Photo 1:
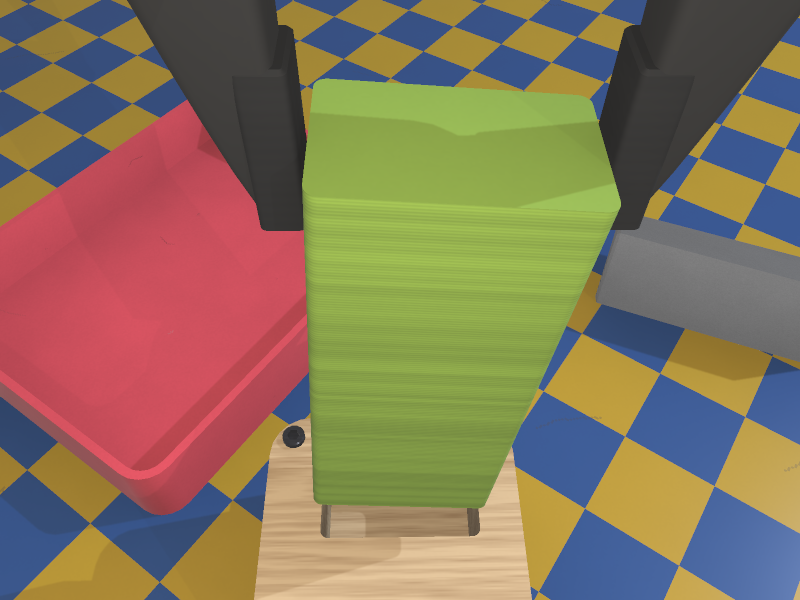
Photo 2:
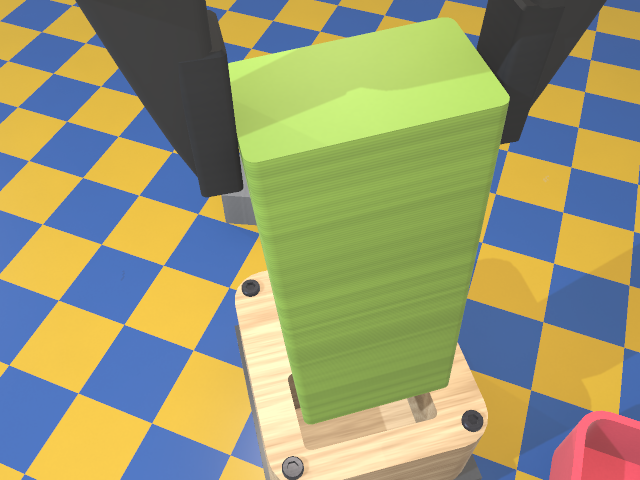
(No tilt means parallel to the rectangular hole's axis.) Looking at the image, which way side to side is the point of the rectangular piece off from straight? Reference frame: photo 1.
Left
